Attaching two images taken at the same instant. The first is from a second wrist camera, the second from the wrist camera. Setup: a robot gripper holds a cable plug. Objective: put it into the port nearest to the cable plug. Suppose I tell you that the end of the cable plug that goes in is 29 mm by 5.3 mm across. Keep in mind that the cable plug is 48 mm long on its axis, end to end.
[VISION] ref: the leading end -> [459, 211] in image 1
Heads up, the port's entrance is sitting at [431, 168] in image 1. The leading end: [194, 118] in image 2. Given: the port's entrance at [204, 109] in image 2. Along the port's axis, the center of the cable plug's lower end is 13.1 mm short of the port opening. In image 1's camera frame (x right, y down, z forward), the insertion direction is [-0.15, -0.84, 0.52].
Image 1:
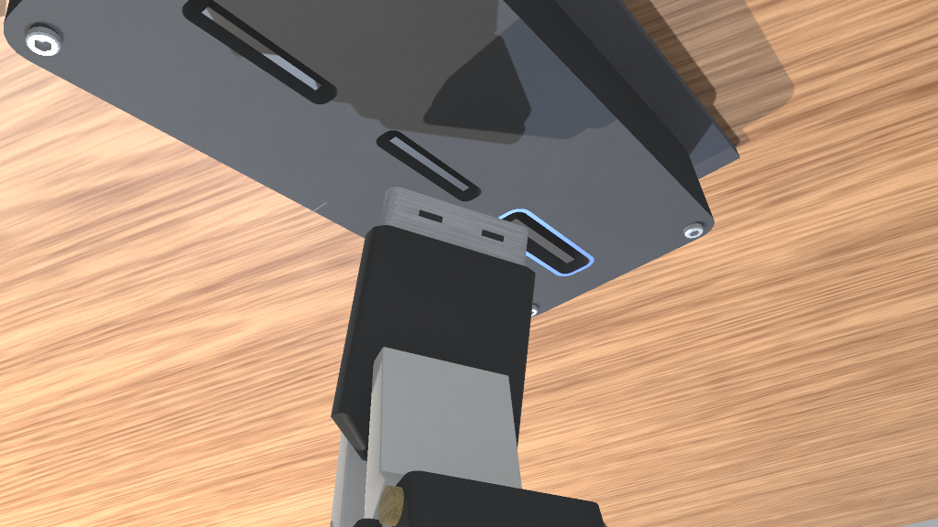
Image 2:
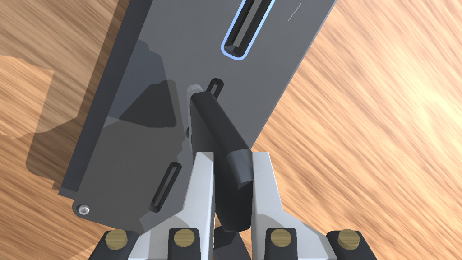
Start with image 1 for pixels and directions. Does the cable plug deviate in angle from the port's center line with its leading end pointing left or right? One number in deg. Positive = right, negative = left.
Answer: +16.5
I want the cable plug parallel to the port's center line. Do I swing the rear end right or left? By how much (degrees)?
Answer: 16.5° right
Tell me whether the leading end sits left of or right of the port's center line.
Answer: right
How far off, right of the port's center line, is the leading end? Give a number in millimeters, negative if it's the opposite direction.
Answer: +3.9
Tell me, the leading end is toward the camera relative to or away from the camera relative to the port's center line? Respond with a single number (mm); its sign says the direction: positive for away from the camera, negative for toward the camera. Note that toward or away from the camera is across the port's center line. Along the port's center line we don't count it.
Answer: -2.1
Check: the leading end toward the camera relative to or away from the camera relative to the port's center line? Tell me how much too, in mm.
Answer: 2.1 mm toward
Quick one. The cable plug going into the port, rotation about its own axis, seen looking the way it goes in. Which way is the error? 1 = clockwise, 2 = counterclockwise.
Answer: 2
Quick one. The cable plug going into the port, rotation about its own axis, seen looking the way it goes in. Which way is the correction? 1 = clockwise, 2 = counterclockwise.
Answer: 1
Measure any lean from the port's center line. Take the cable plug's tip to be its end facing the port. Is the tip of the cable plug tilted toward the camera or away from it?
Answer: toward
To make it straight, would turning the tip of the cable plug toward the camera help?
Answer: No
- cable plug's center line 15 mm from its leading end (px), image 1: [448, 284]
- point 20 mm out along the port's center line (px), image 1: [445, 250]
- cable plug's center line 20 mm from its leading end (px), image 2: [212, 149]
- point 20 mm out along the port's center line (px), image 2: [205, 131]
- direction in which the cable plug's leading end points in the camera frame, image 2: [-0.37, -0.56, 0.74]
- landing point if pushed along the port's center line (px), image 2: [194, 104]
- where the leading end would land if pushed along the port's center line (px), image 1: [449, 158]
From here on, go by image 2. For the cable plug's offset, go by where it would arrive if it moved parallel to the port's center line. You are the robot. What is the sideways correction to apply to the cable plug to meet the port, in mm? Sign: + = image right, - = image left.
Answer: +3.8 mm
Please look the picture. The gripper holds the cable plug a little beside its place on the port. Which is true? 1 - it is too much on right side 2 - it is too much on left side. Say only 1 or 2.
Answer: 2
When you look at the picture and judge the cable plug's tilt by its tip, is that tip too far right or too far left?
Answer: The tip is too far left.
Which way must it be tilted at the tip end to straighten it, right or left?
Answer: right
